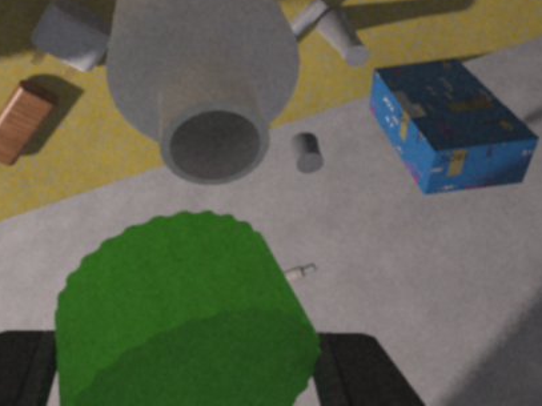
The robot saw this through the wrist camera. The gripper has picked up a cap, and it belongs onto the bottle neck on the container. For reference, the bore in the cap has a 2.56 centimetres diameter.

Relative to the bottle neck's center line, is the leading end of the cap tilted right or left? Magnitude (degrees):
14° left
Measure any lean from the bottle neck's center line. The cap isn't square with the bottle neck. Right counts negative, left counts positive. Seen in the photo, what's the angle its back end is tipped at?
-14°
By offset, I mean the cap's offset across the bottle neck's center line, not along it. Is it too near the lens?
Yes
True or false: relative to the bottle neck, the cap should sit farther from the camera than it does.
True
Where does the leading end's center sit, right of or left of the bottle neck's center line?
Left
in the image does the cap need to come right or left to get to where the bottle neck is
right
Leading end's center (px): [169, 294]
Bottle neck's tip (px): [215, 147]
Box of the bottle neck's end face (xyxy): [161, 103, 267, 185]
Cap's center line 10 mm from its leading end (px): [190, 364]
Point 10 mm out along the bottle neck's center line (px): [220, 179]
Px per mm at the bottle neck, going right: 4.5
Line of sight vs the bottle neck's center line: 42°
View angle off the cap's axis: 55°
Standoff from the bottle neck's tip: 0.0404 m
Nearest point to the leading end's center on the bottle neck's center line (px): [243, 325]
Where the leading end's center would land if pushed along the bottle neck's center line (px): [164, 116]
